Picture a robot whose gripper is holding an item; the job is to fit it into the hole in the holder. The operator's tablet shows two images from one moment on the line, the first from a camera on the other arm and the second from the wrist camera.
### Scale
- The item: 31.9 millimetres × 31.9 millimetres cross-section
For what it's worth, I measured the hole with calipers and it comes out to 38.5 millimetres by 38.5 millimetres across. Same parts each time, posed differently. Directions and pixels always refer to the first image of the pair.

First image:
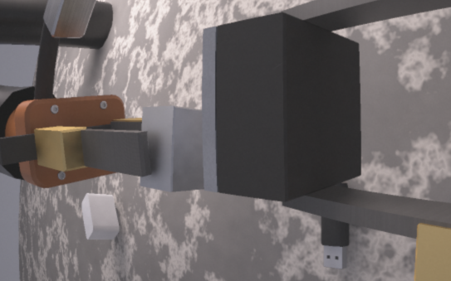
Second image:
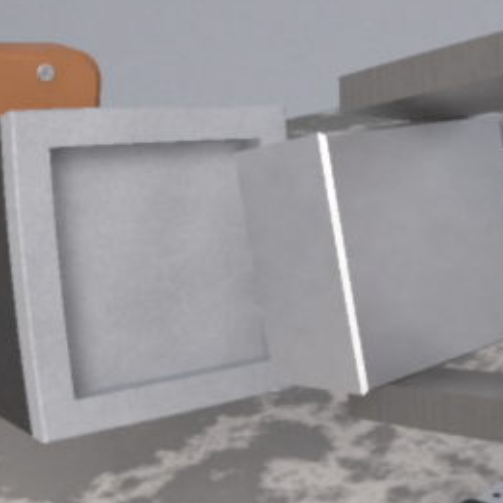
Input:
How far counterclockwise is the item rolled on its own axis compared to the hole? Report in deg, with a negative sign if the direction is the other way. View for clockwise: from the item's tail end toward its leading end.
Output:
+5
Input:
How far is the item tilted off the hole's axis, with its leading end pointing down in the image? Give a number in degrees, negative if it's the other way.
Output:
0
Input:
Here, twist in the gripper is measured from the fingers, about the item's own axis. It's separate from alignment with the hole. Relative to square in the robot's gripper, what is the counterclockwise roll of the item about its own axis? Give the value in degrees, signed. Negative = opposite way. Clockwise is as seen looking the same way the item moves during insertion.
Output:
+10

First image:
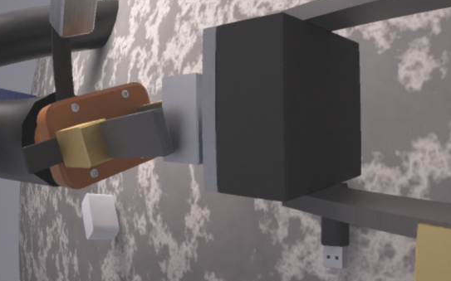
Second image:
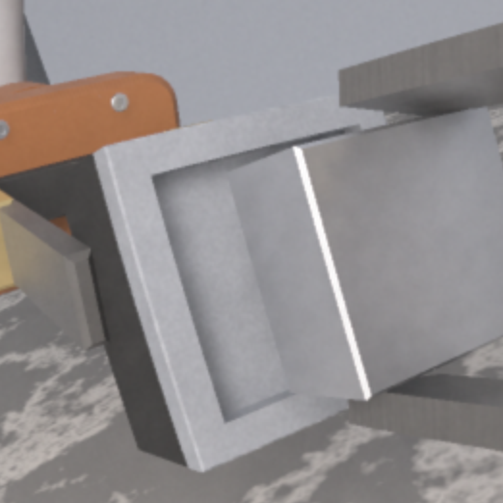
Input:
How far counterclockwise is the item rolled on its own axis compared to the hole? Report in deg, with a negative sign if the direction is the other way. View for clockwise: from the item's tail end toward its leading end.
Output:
0
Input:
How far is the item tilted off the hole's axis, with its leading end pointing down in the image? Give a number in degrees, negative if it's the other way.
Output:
0
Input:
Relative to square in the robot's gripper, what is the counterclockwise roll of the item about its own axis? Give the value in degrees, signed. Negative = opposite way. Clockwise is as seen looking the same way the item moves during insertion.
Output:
+15

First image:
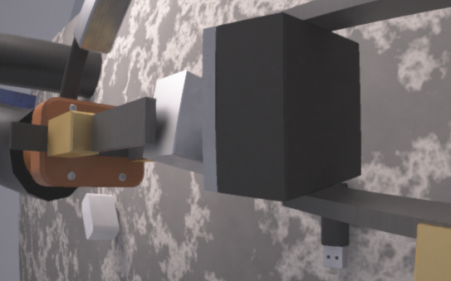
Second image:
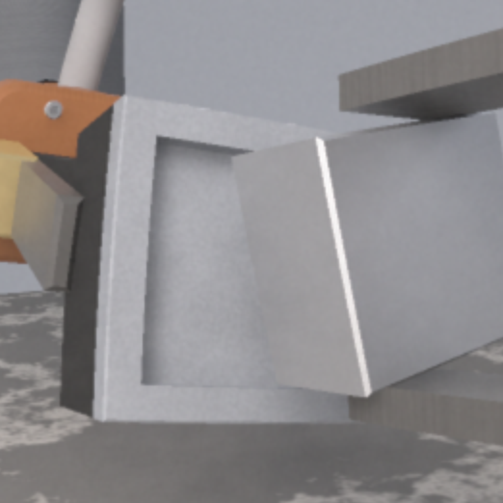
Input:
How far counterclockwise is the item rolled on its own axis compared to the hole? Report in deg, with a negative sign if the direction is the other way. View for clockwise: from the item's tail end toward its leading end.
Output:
+18
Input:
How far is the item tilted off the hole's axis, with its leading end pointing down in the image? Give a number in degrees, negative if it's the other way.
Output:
-7
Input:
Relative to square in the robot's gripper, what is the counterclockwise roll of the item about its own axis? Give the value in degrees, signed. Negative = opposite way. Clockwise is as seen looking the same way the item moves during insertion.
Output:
+11
